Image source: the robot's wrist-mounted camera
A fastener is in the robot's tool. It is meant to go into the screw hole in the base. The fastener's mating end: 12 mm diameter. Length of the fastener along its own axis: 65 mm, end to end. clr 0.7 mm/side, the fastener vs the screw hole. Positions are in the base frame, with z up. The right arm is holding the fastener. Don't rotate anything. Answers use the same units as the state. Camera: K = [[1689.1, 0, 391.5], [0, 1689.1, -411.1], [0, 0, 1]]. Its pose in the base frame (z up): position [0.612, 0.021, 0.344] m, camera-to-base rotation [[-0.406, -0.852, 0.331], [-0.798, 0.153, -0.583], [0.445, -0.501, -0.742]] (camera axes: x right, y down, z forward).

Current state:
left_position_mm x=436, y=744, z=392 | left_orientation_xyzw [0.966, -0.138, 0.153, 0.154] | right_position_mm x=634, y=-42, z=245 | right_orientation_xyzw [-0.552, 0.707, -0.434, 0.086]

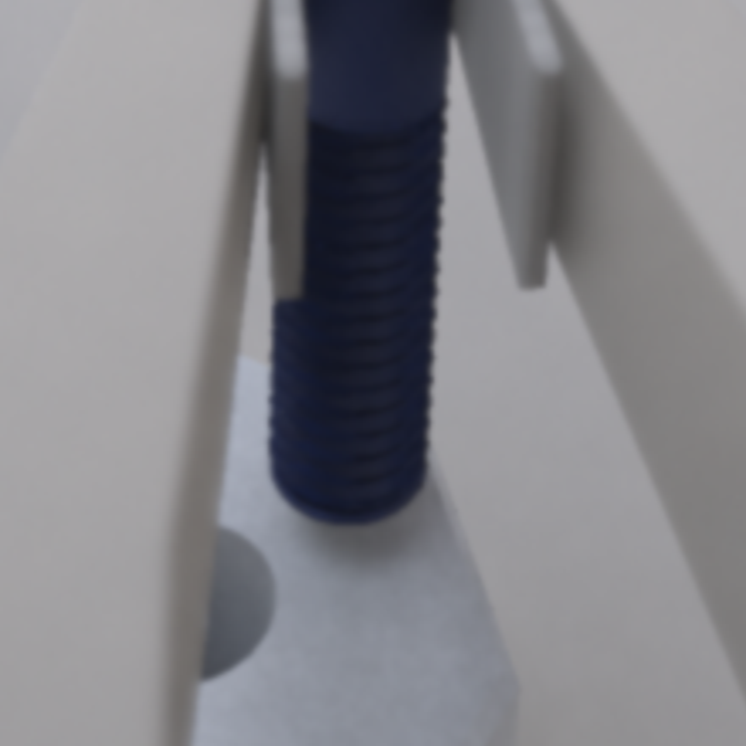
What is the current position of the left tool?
x=436, y=744, z=392

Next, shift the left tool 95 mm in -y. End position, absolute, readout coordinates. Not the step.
x=436, y=649, z=392
